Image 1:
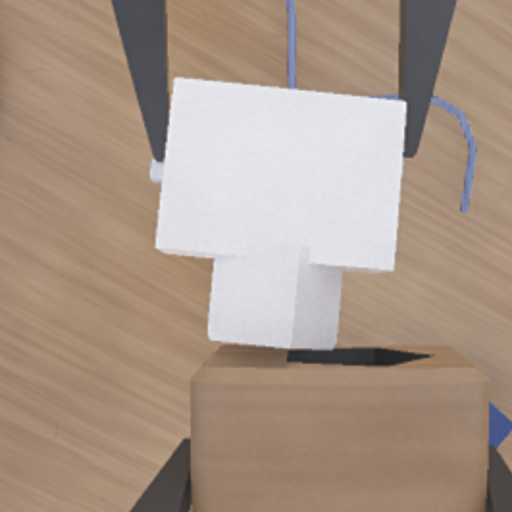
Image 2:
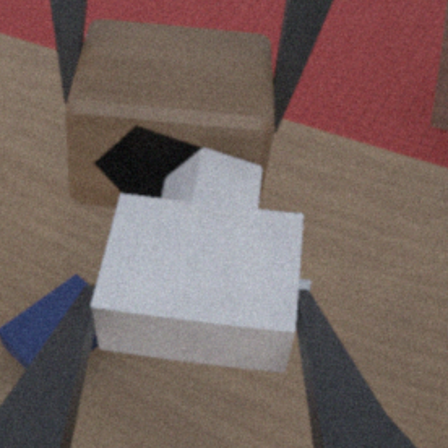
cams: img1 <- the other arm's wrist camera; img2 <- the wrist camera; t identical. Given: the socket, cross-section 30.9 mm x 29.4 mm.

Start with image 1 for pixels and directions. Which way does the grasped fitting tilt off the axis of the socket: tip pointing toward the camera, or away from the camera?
toward

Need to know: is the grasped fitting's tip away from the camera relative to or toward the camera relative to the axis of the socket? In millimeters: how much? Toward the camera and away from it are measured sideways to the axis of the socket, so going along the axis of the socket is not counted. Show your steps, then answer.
Image 1: tip at (265,343), socket at (354,356)
Image 2: tip at (218,180), socket at (153,169)
Let g be the gap along the axis, d the offset away from image 1's camera, and s the offset to the right in image 1
s ≈ -17.4 mm
In image 1 it looks 2.3 mm out along the axis: 0.99 g + 0.13 d + 0.01 s = 2.3
In image 2 it looks 0.9 mm out along the axis: 0.72 g + 0.7 d + 0.03 s = 0.9
Solving: g = 2.6 mm, d = -0.6 mm
Answer: 0.6 mm toward

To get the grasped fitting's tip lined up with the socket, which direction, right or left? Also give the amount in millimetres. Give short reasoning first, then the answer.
Tip at (265,343), socket at (354,356)
Gap along the axis ≈ 2.5 mm
Pushed straight in, it lands at (265,355)
Its miss has a component of 89.2 px left
Scale that way ≈ 5.12 px/mm
Offset = 89.2 / 5.12 = 17.4 mm
Answer: 17.4 mm right

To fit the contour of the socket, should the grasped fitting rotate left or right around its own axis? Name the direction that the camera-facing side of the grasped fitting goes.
left

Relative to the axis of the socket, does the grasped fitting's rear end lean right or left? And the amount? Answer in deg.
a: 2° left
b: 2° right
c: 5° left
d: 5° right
d

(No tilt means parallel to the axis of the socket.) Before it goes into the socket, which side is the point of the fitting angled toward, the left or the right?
It's angled toward the left.

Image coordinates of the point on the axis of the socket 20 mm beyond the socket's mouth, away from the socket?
(355,254)

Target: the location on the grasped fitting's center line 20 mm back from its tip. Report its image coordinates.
(274,241)

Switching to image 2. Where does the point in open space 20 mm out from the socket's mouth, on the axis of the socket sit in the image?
(145,226)

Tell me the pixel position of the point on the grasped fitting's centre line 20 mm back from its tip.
(208,242)

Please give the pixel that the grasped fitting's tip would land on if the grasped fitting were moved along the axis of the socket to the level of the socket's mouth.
(218,174)

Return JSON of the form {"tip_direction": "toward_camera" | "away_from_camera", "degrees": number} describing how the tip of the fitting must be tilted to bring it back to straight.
{"tip_direction": "away_from_camera", "degrees": 4}

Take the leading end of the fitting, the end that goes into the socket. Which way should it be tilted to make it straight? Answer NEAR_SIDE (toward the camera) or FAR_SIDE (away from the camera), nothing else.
FAR_SIDE
